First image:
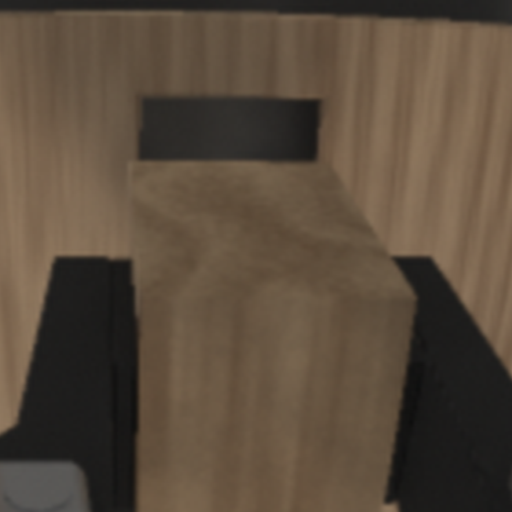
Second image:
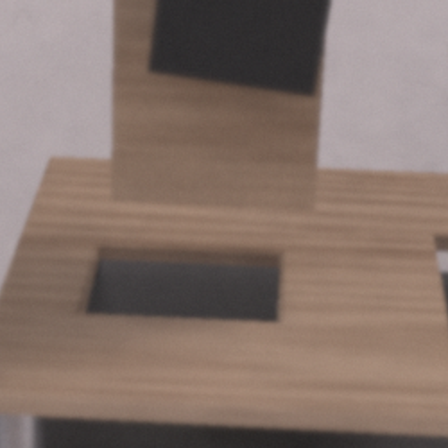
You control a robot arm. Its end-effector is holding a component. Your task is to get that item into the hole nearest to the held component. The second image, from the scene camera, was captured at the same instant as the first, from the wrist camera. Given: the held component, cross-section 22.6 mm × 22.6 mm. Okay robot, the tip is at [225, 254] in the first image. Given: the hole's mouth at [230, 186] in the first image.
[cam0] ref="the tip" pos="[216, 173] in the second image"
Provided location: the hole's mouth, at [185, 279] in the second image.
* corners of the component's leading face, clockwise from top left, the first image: [128, 160], [329, 162], [313, 341], [126, 342]
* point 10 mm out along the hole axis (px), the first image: [240, 214]
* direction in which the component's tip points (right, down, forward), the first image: [-0.01, -0.43, 0.90]
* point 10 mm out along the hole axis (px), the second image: [187, 200]
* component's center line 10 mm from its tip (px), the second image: [220, 87]
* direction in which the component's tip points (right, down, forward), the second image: [-0.02, 0.87, 0.49]
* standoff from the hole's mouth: 14 mm
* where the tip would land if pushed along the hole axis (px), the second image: [212, 287]
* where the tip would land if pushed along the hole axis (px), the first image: [213, 211]
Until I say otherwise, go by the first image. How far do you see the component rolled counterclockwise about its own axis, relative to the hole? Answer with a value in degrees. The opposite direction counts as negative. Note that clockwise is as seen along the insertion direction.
0
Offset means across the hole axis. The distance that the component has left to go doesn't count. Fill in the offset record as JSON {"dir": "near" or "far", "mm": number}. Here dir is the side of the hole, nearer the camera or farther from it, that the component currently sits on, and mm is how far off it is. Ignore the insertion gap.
{"dir": "far", "mm": 3}
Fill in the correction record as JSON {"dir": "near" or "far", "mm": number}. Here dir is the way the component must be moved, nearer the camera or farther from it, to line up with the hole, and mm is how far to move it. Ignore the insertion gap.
{"dir": "near", "mm": 3}
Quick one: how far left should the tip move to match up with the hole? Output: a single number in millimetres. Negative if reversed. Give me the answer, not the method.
-3
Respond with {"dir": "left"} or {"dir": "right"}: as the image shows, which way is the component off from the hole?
{"dir": "left"}
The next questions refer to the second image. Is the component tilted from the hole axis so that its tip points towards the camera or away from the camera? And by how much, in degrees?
0°
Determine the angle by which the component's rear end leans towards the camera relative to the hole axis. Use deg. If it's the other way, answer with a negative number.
0
